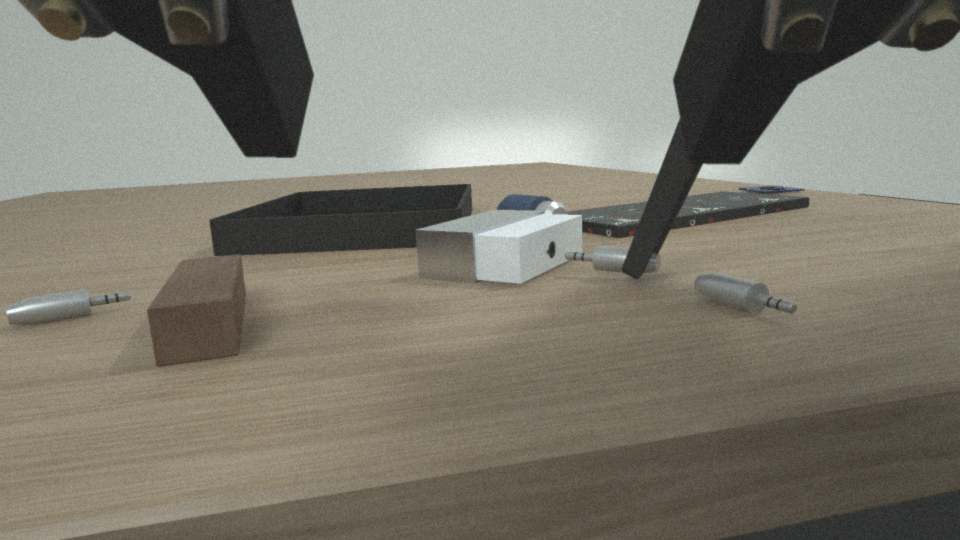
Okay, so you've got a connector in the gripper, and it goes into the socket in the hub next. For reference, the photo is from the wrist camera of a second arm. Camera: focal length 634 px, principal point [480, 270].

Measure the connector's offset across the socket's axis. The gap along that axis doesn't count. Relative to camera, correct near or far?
Far
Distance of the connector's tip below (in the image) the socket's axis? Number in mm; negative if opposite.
+2.1
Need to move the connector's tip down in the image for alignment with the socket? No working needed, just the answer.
No
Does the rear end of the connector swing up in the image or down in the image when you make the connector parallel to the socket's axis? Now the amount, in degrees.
1 deg up
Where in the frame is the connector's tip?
[565, 255]
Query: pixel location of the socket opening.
[552, 249]
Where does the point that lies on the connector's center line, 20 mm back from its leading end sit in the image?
[611, 259]
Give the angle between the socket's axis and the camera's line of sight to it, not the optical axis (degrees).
66
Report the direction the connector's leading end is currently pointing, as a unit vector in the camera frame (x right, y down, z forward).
[-0.85, -0.08, 0.53]
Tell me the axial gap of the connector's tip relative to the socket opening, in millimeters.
9.1
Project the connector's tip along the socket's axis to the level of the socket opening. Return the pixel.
[546, 254]
